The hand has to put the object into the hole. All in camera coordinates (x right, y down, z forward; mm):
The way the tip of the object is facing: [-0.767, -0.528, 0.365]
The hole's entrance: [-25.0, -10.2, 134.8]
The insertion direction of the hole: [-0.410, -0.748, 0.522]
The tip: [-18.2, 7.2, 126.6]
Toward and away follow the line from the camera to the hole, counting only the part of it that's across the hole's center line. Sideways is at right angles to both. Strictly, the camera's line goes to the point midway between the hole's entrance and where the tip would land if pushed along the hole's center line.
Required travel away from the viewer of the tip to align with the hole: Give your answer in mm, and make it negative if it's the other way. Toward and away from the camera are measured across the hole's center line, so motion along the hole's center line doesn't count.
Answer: -3

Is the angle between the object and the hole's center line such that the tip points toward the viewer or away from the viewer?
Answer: toward

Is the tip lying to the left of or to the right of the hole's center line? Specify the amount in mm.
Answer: left, 2 mm

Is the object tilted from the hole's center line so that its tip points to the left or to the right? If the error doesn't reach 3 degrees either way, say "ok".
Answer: left
